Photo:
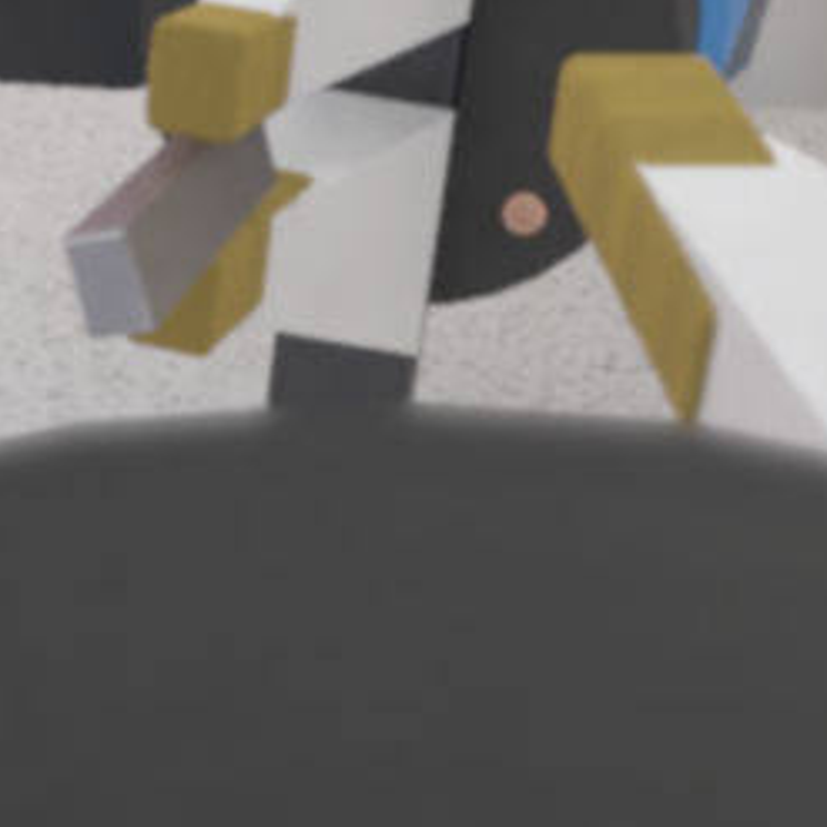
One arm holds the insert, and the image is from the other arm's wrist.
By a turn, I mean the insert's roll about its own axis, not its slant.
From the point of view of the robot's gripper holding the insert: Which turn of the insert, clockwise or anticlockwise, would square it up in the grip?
anticlockwise

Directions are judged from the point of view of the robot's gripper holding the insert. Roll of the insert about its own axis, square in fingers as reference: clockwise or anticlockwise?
clockwise

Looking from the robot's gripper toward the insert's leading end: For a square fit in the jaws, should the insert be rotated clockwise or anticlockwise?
anticlockwise

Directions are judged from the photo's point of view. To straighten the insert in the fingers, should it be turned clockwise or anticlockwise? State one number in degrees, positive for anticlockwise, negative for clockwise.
-19.8
